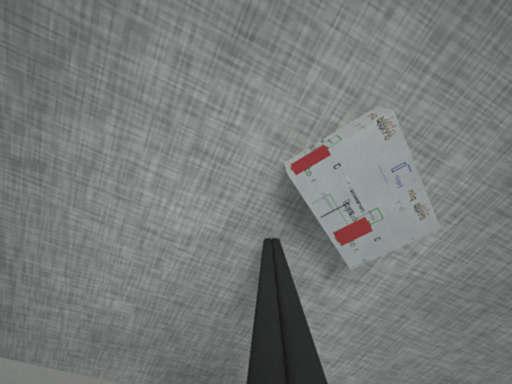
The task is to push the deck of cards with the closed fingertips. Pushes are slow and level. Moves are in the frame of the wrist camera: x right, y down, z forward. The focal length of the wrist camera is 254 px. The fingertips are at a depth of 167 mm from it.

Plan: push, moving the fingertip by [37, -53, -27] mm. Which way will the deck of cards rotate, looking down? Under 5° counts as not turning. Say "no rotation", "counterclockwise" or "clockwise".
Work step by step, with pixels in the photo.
The push goes from [271, 241] to [341, 155].
In the photo, it goes mostly up.
The center of mass is at [363, 196].
The push's line passes left of the center of mass.
Pushing up, left of the center of mass, turns it clockwise.
Answer: clockwise
